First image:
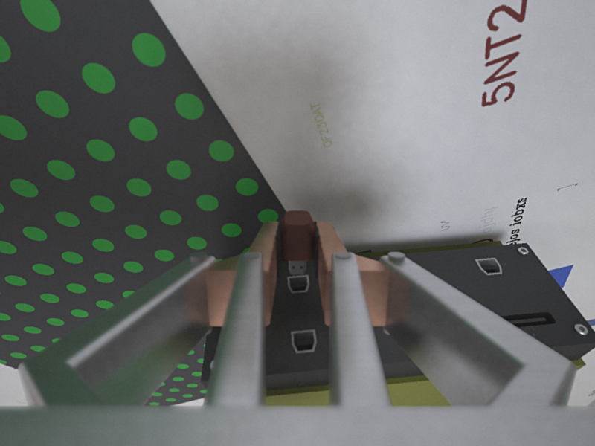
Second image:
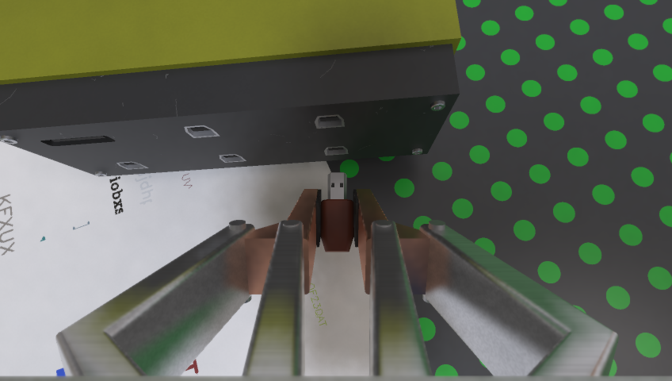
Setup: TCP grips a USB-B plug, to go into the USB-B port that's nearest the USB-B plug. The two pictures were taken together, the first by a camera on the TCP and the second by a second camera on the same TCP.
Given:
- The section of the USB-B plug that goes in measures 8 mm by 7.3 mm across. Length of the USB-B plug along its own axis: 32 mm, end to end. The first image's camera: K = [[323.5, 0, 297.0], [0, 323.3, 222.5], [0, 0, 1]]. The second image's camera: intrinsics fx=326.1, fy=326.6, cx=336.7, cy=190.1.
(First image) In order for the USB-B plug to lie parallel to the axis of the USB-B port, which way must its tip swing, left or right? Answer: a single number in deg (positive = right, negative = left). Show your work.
Tip at (297, 268)
30 mm back along its center line: (297, 222)
If it were straight, that would be at (293, 222)
The difference has a component of 3.5 px right
At about 2.56 px/mm, that's 3.5 / 2.56 = 1.4 mm
Its rear end leans asin(1.4 / 30) = 3° that way, so its tip points left
Answer: 3

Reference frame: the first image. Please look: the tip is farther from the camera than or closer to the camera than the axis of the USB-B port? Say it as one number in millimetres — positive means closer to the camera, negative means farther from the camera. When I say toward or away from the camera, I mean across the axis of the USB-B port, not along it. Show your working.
The first image: tip at (297, 268), USB-B port at (298, 284)
The second image: tip at (337, 174), USB-B port at (335, 150)
Let g be the gap along the axis, d the offset away from the first image's camera, and s the offset to the right in the first image
s ≈ 0.0 mm
In the first image it looks 7.0 mm out along the axis: 0.56 g + 0.83 d = 7.0
In the second image it looks 10.1 mm out along the axis: 0.93 g + 0.36 d + 0.02 s = 10.1
Solving: g = 10.3 mm, d = 1.5 mm
Answer: -1.5

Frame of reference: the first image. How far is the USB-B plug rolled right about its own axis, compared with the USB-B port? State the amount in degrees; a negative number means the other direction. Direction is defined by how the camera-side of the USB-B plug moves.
-4

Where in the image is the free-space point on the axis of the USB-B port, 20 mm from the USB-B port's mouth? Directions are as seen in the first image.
(296, 257)

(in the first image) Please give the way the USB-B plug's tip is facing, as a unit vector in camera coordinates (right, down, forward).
[0.00, 0.70, 0.71]

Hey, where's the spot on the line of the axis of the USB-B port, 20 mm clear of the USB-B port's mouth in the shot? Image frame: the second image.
(338, 195)

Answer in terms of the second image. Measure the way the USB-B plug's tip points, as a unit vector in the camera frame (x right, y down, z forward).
[0.00, -0.97, 0.24]

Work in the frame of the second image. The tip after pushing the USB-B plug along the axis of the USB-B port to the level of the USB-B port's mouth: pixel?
(336, 152)

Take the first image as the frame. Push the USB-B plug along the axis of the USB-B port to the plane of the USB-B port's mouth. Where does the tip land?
(298, 281)
